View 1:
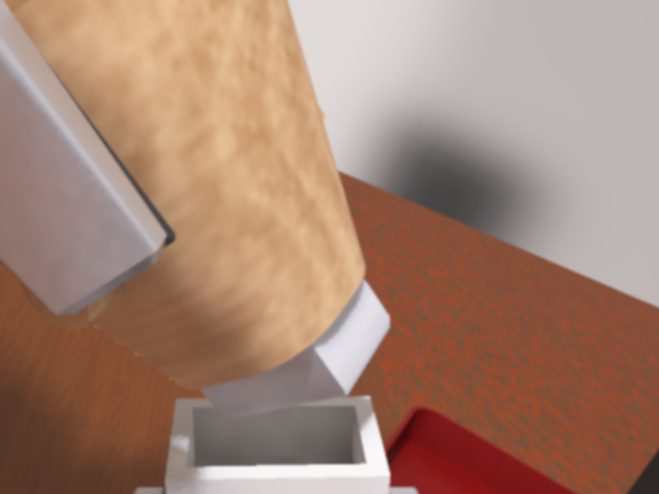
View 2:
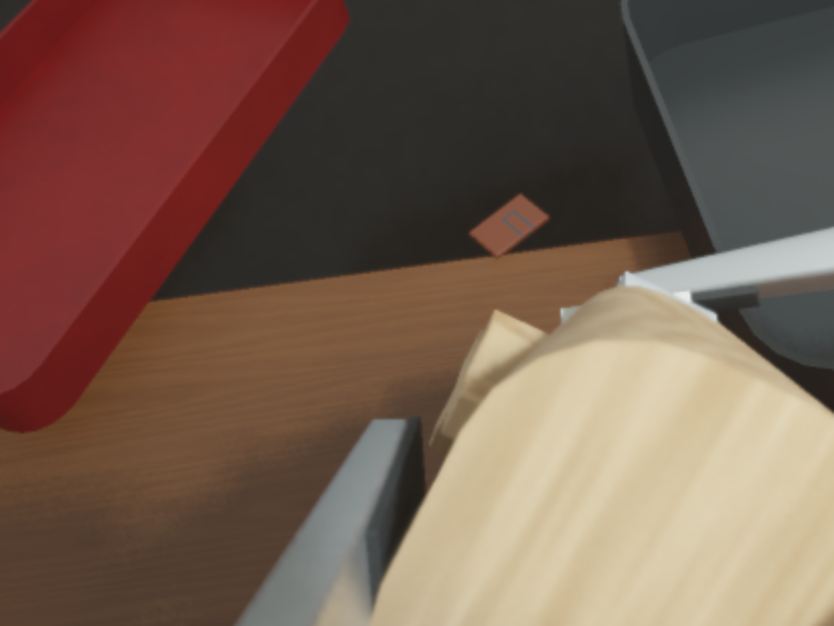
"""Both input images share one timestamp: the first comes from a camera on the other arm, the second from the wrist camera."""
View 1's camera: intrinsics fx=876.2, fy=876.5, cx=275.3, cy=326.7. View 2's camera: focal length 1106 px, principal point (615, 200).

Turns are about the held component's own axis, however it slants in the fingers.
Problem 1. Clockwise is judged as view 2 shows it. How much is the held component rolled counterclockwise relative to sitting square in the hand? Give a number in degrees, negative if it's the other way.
-27
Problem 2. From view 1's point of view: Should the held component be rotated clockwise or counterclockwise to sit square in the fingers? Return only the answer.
Counterclockwise
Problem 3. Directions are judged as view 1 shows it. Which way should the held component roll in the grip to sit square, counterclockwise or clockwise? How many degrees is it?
Counterclockwise, 27°
